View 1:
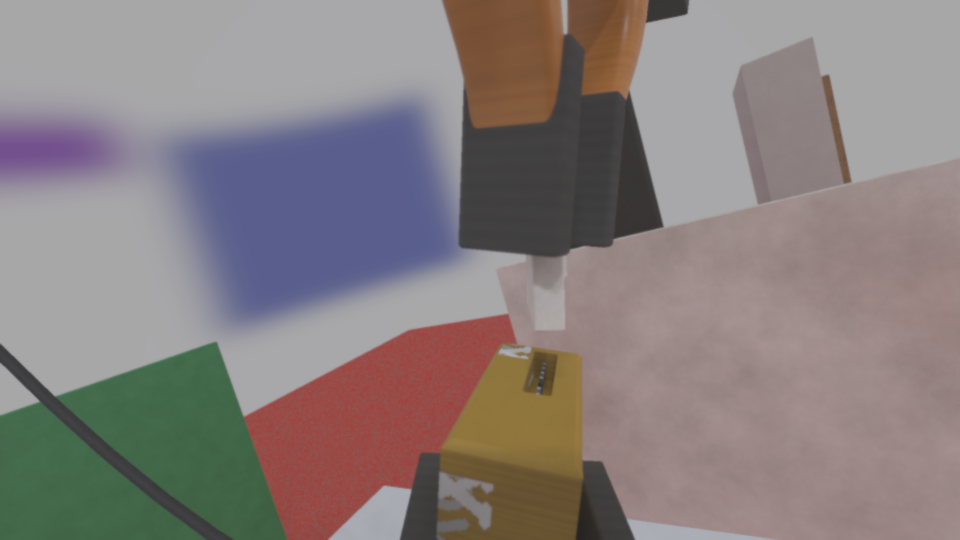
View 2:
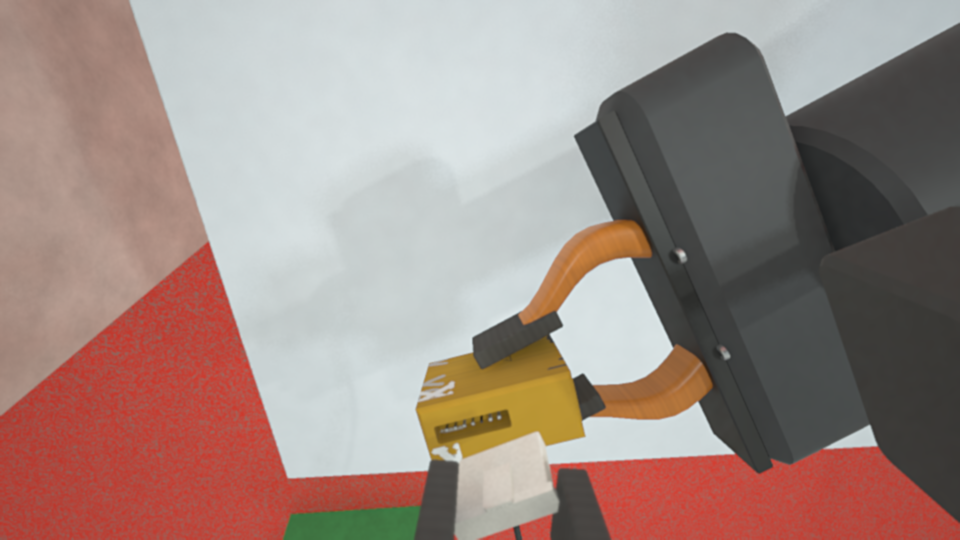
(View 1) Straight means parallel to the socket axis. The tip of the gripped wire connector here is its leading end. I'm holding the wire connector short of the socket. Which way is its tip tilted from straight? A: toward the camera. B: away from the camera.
A
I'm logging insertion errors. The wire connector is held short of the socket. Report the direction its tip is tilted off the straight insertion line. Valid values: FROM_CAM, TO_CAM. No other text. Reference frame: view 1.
TO_CAM
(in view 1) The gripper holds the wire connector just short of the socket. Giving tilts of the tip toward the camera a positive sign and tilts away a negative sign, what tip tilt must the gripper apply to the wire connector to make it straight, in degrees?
-3°
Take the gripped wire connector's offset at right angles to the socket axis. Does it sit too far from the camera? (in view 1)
No.
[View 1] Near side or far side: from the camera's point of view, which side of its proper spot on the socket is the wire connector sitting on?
Near side
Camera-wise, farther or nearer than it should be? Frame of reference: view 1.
Nearer
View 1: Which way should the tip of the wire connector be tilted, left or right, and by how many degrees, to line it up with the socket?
Left, 7 degrees
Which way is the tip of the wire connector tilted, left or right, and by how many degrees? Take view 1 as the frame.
Right, 7 degrees
